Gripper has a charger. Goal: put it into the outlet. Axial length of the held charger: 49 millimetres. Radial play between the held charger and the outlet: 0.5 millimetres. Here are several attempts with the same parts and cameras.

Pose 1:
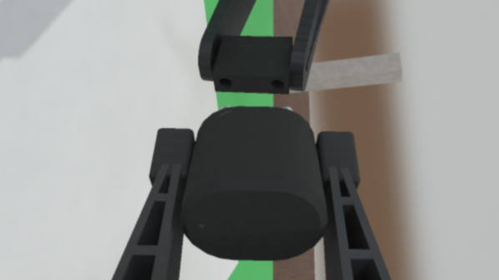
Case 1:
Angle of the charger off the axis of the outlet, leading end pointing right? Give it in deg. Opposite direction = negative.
-4

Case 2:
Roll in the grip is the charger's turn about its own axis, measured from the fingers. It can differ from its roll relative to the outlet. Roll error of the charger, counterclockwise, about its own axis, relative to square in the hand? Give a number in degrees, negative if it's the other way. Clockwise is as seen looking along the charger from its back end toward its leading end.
0

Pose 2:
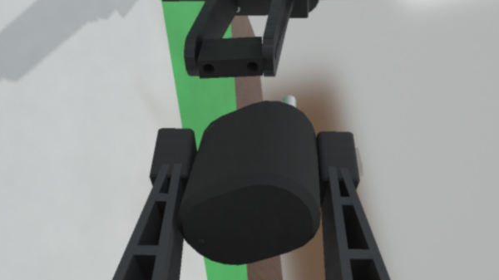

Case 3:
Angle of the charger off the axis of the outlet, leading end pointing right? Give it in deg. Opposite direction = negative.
+4

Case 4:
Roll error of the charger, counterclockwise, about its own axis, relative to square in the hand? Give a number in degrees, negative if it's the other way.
+28

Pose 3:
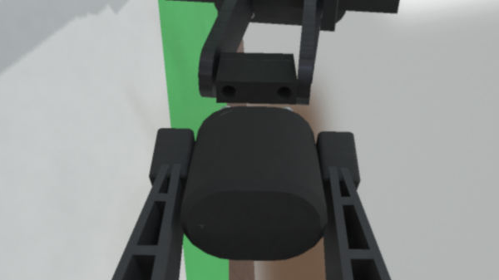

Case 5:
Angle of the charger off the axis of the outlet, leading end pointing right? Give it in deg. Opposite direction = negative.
0

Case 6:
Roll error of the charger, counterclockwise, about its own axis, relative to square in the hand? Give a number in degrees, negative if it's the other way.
0
